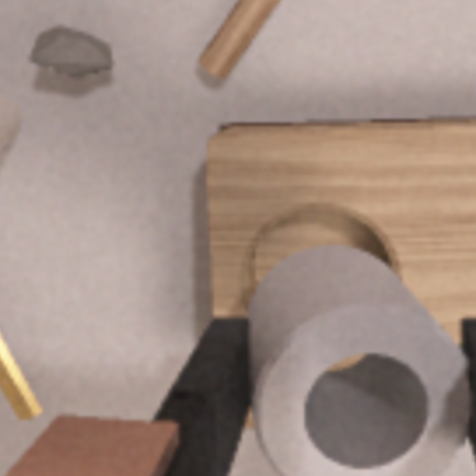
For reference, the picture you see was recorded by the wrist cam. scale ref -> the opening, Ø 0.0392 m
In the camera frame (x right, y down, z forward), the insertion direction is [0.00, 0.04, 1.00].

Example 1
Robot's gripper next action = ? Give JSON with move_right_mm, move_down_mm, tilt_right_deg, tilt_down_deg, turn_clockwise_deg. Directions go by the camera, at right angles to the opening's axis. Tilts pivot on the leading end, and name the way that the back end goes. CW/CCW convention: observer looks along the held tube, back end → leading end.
{"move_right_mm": -2.7, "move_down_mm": -1.9, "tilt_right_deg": -7, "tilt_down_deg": 0, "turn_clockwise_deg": 0}
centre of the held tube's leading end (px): [330, 326]
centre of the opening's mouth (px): [320, 282]
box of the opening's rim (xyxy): [247, 210, 393, 351]
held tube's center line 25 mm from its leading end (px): [344, 360]
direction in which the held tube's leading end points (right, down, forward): [-0.11, 0.04, 0.99]
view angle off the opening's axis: 13 degrees
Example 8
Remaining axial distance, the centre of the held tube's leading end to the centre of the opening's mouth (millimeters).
Hard to tell when looking along the axis: about 20 to 45 mm. A look from the side would settle it.
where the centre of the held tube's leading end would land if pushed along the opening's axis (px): [330, 289]
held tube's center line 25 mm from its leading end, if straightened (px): [329, 360]
